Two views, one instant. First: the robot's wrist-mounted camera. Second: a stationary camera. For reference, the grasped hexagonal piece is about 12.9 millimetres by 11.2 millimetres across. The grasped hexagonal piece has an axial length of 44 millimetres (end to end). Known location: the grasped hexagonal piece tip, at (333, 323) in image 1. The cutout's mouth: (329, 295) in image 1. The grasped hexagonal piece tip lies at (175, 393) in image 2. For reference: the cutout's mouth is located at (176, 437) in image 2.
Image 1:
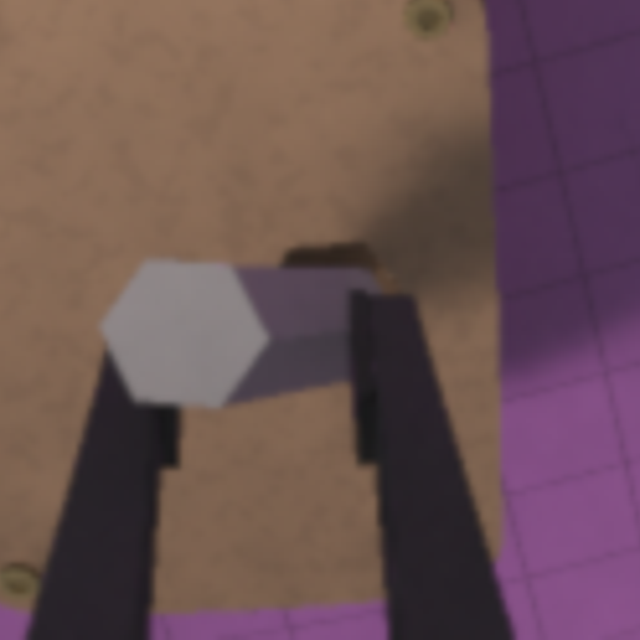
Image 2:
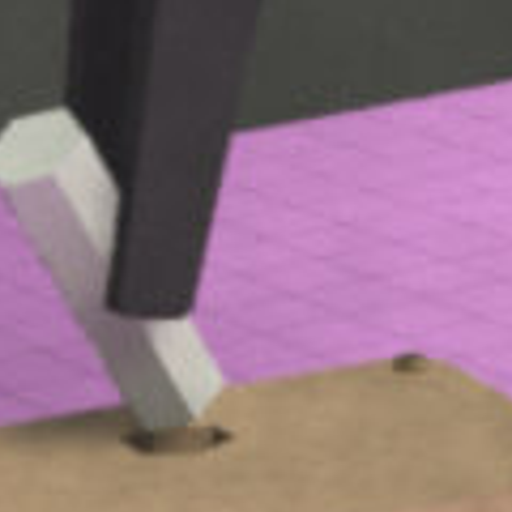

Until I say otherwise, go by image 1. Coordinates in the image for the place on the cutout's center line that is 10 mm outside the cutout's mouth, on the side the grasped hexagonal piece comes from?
(334, 343)
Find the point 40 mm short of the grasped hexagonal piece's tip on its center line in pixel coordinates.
(198, 332)
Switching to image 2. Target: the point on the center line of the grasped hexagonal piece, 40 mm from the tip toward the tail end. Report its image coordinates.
(45, 168)
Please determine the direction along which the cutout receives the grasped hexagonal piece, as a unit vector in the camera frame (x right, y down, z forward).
[0.00, 0.97, 0.24]
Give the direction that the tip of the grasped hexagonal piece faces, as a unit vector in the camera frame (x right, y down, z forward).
[0.26, 0.70, 0.66]
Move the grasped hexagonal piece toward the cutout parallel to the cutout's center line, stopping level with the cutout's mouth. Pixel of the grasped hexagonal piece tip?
(177, 437)
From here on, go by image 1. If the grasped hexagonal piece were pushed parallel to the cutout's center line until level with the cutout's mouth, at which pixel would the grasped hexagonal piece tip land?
(330, 296)
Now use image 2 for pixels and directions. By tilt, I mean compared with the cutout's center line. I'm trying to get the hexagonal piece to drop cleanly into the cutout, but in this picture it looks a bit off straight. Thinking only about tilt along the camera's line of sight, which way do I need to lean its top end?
Away from the camera
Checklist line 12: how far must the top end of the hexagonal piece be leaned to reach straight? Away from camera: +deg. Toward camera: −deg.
27°
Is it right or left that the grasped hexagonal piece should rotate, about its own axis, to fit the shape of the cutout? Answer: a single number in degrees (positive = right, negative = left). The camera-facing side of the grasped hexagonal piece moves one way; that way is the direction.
+3
